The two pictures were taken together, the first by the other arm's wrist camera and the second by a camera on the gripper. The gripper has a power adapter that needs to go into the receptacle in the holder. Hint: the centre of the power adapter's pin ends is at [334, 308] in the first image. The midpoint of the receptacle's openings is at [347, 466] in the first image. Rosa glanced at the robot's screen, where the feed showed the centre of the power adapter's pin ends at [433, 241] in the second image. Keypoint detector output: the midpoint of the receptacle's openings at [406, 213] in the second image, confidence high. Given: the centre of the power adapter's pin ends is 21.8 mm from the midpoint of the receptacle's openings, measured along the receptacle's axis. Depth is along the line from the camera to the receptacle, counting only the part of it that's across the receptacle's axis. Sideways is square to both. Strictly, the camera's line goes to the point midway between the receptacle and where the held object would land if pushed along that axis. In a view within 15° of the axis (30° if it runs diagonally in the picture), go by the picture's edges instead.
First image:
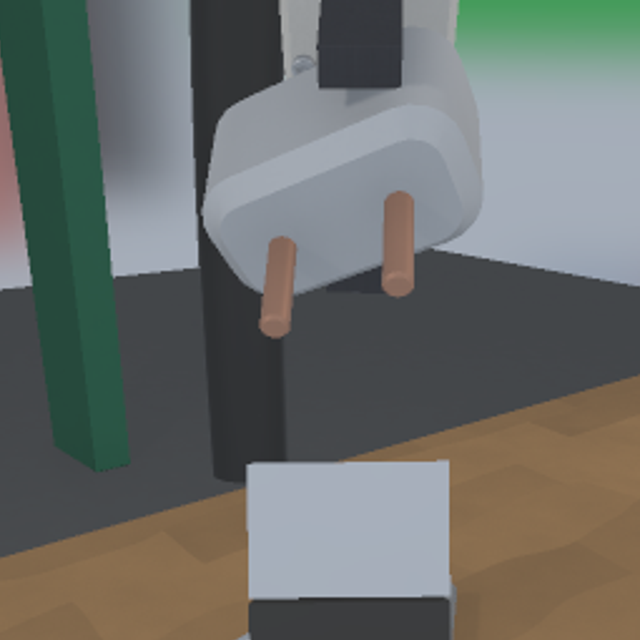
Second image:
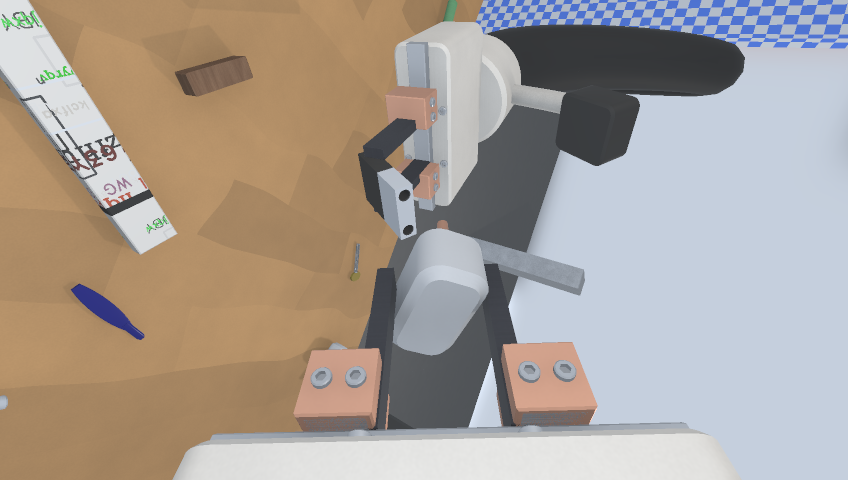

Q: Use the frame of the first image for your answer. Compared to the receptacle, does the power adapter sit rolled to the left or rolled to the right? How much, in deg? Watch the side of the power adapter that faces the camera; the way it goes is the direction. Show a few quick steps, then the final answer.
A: Across its tip, its midline runs from [261, 333] to [412, 282]
Matched to the receptacle, that would run from [251, 306] to [418, 310]
So it's rolled about 25° to the left
Answer: 25° left
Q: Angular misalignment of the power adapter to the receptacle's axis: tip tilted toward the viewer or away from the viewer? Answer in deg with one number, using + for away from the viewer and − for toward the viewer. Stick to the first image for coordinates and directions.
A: -30
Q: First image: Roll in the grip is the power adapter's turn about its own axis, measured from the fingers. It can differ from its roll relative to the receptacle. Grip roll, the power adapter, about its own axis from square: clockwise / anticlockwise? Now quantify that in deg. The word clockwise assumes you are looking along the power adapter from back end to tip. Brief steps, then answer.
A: Across its tip, its midline runs from [261, 333] to [412, 282]
Square in the fingers, that would run from [251, 307] to [418, 309]
So it's rolled about 24° clockwise
Answer: 24° clockwise
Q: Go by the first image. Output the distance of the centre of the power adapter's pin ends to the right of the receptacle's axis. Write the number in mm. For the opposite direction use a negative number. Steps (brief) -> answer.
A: Tip at [334, 308], receptacle at [347, 466]
Gap along the axis ≈ 21.8 mm
Pushed straight in, it lands at [336, 465]
Its miss has a component of 11.7 px to the left
Scale that way ≈ 7.16 px/mm
Offset = 11.7 / 7.16 = 1.6 mm
Answer: -1.6
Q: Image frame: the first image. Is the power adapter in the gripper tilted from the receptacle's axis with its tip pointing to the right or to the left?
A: left
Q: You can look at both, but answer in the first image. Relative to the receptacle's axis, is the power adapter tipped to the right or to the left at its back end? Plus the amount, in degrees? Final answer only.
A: 3° right
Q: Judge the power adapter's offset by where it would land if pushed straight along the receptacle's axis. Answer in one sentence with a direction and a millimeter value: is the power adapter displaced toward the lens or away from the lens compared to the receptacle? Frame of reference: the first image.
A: It is displaced 0.8 mm toward the lens.
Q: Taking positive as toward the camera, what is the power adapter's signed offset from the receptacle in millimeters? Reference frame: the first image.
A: +0.8 mm
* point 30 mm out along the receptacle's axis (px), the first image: [345, 250]
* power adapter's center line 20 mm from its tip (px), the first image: [340, 212]
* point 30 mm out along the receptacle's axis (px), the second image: [442, 250]
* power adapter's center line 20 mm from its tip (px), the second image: [434, 274]
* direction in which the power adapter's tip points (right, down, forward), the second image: [0.00, -0.61, 0.80]
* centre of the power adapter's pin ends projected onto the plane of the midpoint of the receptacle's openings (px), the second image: [408, 215]
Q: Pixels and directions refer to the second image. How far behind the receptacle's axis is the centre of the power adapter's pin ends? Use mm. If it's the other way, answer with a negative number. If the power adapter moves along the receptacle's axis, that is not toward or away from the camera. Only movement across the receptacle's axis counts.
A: 1.8
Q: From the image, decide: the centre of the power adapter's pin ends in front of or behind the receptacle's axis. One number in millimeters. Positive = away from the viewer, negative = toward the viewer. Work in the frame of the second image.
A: 1.8
